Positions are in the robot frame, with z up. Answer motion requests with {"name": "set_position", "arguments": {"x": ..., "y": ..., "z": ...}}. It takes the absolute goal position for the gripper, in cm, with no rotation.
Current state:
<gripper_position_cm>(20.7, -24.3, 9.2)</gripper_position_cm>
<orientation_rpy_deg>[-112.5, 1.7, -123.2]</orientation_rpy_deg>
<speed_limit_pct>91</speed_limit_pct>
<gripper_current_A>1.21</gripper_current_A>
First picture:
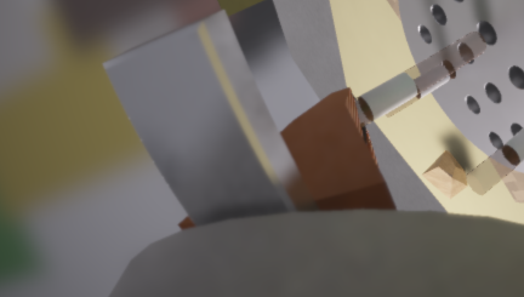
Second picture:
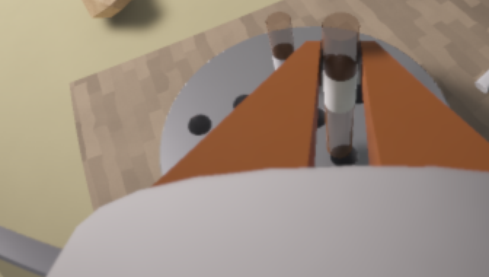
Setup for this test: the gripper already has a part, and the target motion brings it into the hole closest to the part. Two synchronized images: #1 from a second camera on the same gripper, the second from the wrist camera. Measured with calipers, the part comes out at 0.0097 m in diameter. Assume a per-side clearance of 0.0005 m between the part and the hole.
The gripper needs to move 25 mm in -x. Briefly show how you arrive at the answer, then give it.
Now at (20.7, -24.3, 9.2)
Move by (-2.5, 0.0, 0.0)
x: 20.7 - 2.5 = 18.2
y: -24.3 + 0.0 = -24.3
z: 9.2 + 0.0 = 9.2
Answer: {"name": "set_position", "arguments": {"x": 18.2, "y": -24.3, "z": 9.2}}

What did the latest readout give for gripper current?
1.21 A
